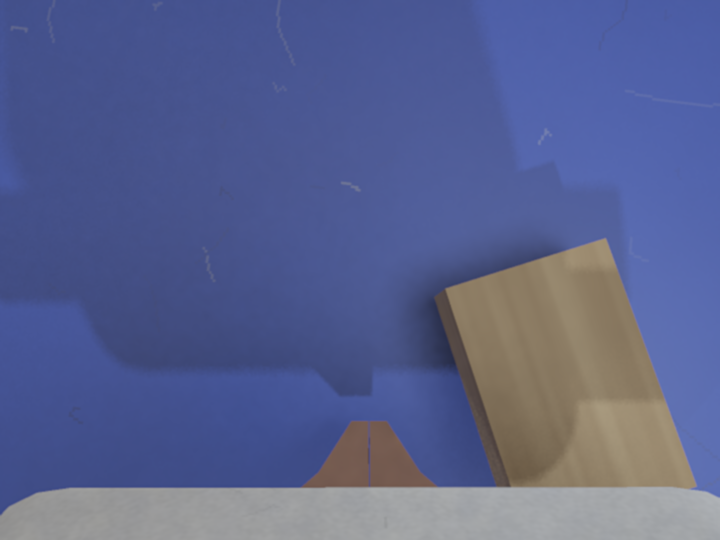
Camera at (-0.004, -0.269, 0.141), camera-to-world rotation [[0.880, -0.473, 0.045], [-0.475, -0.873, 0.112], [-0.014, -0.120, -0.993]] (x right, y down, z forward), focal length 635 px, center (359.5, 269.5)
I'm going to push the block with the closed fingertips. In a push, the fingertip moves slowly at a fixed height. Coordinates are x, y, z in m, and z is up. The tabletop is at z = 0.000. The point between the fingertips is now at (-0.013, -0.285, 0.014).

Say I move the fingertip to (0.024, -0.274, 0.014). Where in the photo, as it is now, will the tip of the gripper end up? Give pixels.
(507, 303)

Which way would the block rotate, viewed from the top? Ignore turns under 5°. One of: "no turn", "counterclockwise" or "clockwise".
clockwise

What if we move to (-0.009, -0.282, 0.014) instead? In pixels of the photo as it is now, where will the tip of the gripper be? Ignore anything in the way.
(378, 417)

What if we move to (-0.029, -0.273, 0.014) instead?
(267, 428)
